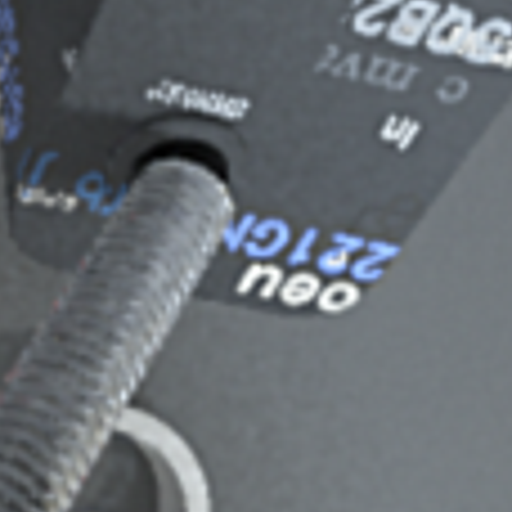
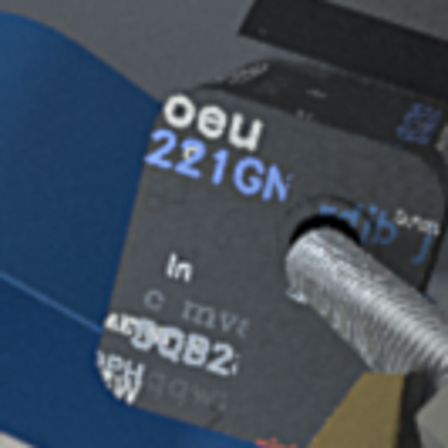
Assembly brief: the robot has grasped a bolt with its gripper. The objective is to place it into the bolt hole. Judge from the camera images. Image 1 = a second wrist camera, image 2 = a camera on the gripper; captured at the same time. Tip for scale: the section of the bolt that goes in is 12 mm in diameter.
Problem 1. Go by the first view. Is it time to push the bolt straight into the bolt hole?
Not yet. Tilt the bolt's tail end 27° right and 9° away from the camera, pivoting on its tip. Shift the bolt 1 mm away from the camera. Then slide it straight in.
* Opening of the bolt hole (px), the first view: (177, 178)
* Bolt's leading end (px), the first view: (184, 199)
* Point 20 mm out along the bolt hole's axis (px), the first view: (203, 296)
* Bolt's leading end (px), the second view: (320, 262)
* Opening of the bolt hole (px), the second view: (326, 248)
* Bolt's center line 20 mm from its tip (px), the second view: (363, 301)
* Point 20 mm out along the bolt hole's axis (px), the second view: (301, 285)
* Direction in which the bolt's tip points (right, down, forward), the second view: [-0.45, -0.25, 0.86]
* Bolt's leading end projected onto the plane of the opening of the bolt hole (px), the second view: (326, 253)
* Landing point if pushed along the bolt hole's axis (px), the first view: (177, 171)
